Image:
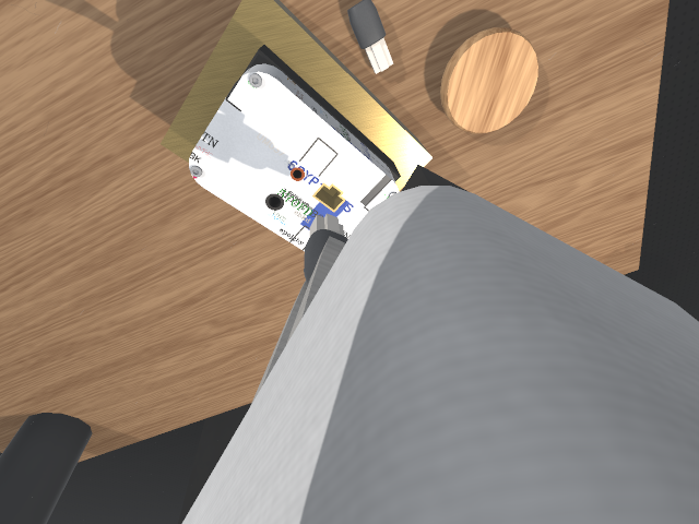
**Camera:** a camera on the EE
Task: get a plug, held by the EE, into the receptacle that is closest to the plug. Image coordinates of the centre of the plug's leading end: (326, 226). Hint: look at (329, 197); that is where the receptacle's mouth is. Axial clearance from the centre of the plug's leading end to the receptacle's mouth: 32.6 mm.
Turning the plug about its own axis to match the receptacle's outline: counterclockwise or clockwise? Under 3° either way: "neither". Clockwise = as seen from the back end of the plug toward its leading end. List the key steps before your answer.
Across its leading end, its midline runs from (313, 220) to (339, 231)
Matched to the receptacle, that would run from (315, 218) to (337, 233)
So it's rolled about 14° counterclockwise
Final answer: Clockwise

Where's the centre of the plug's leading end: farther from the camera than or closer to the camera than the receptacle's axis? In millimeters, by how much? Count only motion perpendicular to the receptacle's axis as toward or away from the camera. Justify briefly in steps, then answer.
Leading end at (326, 226), receptacle at (329, 197)
Gap along the axis ≈ 32.6 mm
Pushed straight in, it lands at (324, 191)
Its miss has a component of 7.1 px closer to the camera
Scale that way ≈ 1.91 px/mm
Offset = 7.1 / 1.91 = 3.7 mm
Final answer: 3.7 mm closer

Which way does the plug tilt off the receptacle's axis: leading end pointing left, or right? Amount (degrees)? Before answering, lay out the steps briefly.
Leading end at (326, 226)
10 mm back along its center line: (327, 239)
If it were straight, that would be at (327, 239)
The difference has a component of 0.0 px right
At about 2.65 px/mm, that's 0.0 / 2.65 = 0.0 mm
Its back end leans asin(0.0 / 10) = 0° that way
Final answer: 0°

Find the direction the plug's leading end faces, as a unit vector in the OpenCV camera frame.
[-0.08, -0.60, 0.80]

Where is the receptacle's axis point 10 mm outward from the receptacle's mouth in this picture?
(329, 207)

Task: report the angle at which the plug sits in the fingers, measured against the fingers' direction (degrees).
6
